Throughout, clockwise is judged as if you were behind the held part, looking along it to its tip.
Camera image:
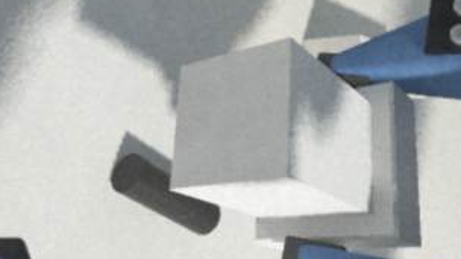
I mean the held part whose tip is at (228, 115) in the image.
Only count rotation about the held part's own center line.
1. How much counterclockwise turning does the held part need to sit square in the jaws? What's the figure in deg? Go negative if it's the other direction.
+10
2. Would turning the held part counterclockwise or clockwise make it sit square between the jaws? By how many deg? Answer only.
Counterclockwise, 10°
